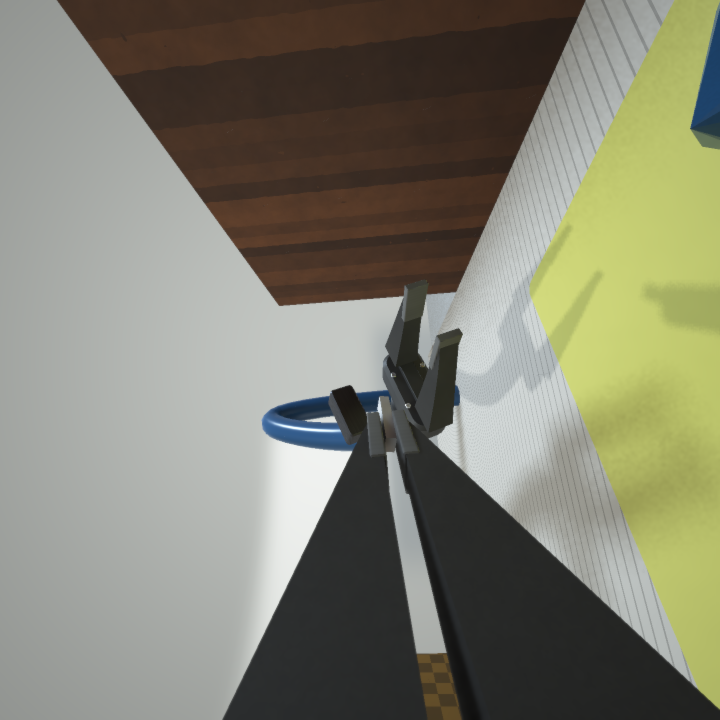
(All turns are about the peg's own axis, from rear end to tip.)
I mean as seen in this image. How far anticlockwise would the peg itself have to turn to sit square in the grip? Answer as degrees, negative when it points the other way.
11
